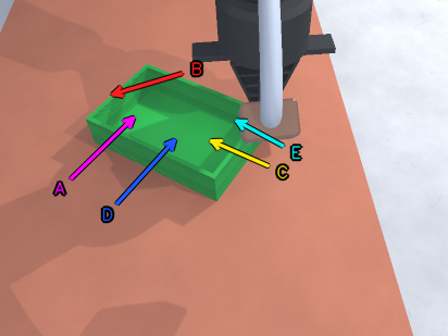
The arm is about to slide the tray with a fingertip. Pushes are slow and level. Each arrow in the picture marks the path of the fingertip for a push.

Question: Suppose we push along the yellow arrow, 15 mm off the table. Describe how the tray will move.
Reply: It slides along with almost no turn.
